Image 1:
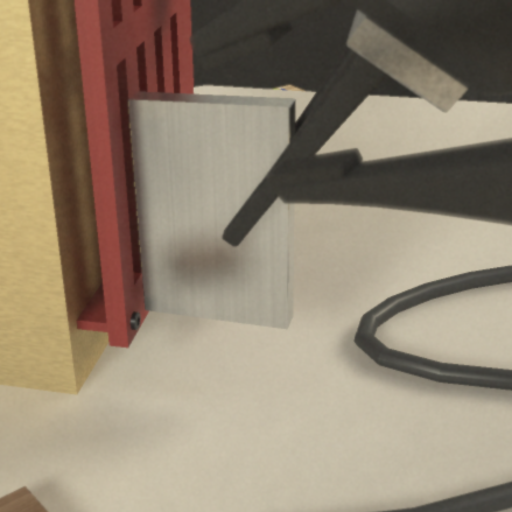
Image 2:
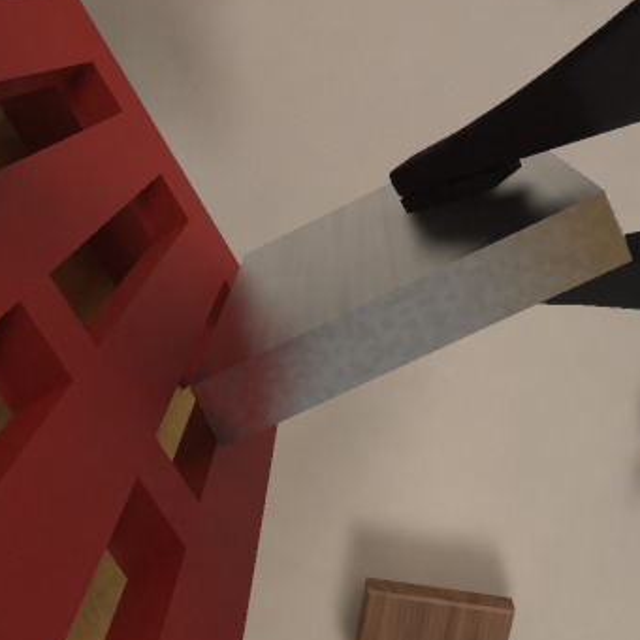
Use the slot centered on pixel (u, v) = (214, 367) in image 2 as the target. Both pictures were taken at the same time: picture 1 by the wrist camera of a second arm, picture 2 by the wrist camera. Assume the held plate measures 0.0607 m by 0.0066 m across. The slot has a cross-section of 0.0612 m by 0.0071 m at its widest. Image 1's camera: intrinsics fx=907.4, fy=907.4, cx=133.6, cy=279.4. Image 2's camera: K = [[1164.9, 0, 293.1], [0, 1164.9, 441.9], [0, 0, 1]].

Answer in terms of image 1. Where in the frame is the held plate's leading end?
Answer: (141, 206)
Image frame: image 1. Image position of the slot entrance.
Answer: (130, 177)
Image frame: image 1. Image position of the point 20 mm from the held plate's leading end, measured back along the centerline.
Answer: (213, 212)
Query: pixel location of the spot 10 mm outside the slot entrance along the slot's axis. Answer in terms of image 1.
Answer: (166, 179)
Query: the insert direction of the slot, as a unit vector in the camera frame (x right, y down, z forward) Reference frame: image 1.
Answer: [-0.95, -0.09, 0.30]
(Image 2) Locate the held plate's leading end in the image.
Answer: (235, 332)
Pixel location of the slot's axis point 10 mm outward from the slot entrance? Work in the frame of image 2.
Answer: (293, 323)
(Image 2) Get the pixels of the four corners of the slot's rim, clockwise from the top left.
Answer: (224, 279), (252, 323), (199, 503), (155, 436)
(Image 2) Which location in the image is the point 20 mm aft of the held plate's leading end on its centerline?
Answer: (391, 257)
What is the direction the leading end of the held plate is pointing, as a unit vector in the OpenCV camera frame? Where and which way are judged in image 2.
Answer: [-0.89, 0.41, 0.19]
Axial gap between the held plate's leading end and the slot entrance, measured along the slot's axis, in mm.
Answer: 2.2 mm
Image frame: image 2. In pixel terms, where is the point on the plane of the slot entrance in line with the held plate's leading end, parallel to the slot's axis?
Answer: (219, 341)
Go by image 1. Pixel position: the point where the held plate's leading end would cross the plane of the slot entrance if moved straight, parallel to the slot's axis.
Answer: (133, 205)
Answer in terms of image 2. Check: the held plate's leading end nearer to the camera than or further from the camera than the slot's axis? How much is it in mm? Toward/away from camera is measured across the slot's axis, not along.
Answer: 8.2 mm further
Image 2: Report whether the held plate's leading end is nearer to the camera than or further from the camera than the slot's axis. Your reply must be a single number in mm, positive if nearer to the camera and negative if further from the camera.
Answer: -8.2
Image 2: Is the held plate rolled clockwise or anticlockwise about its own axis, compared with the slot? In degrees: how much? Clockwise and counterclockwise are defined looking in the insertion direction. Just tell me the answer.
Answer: 0.0°
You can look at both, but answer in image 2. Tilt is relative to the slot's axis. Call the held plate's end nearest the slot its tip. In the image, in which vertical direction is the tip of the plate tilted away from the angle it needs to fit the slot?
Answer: Up
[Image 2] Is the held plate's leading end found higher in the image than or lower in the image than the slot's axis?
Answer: Higher
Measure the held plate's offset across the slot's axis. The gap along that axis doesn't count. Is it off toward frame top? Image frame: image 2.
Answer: Yes
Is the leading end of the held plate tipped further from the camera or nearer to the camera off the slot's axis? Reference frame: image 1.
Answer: Further
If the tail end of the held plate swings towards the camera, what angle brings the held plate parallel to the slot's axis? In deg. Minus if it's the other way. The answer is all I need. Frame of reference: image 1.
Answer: -3.4
